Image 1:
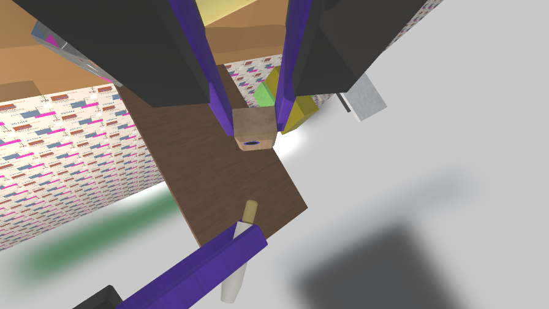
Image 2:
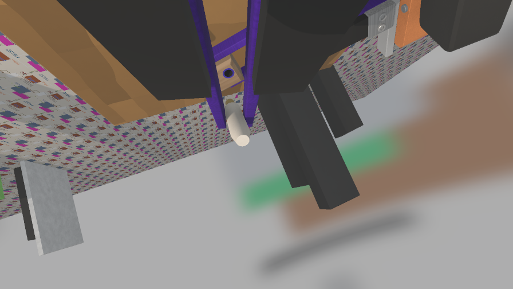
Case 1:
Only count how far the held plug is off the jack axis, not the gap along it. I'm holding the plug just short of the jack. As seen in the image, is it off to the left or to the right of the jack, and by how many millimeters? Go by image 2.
To the left, 4.2 mm

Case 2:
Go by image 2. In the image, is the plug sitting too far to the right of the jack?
No

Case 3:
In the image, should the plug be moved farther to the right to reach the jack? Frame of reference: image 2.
Yes

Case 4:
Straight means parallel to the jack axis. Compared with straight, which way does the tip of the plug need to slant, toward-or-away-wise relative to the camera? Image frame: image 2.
Toward the camera

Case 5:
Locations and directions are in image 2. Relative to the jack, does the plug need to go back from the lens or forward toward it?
Back from the lens, 0.9 mm.
